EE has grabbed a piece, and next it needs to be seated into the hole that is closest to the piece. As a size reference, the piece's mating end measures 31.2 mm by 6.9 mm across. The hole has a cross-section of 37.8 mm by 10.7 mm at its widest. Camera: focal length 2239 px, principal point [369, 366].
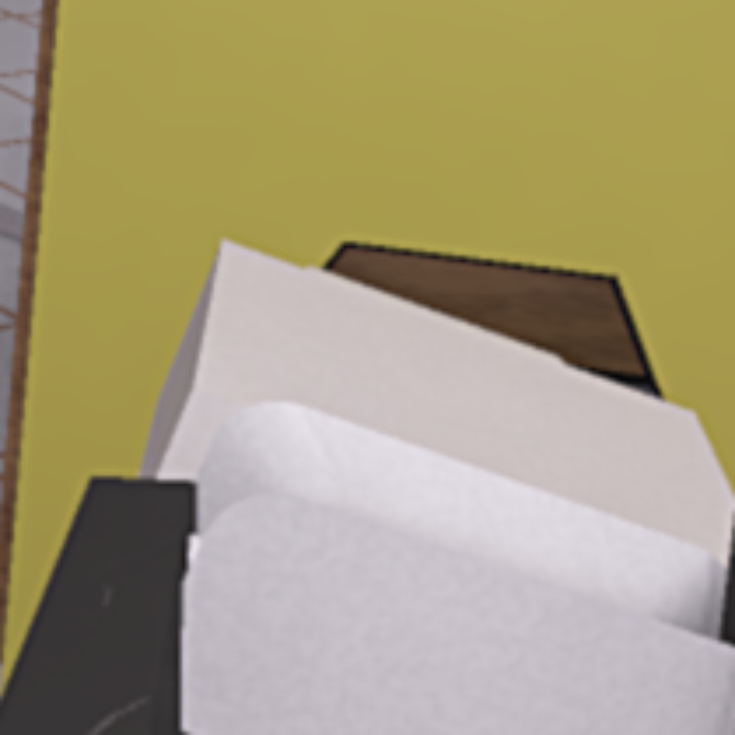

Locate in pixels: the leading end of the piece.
[419, 345]
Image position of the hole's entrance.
[470, 318]
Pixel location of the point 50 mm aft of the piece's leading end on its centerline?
[457, 659]
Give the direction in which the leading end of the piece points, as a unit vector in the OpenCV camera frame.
[-0.03, -0.41, 0.91]
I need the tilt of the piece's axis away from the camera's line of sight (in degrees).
24°
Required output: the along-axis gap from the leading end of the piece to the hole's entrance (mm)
28 mm
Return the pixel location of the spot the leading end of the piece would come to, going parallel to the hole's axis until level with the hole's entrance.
[411, 230]
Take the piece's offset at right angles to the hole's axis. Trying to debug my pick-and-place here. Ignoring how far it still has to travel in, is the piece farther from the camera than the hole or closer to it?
Closer
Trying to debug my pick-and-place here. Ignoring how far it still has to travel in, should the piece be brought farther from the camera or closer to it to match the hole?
Farther
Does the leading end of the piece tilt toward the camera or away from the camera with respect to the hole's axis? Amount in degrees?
toward, 1°
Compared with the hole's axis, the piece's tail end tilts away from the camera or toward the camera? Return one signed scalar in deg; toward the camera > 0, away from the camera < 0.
-1
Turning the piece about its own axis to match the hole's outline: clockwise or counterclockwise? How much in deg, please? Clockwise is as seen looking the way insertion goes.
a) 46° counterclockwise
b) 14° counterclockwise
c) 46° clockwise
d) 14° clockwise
b
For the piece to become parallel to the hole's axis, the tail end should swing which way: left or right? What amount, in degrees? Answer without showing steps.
left, 1°
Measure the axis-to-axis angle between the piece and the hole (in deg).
1°
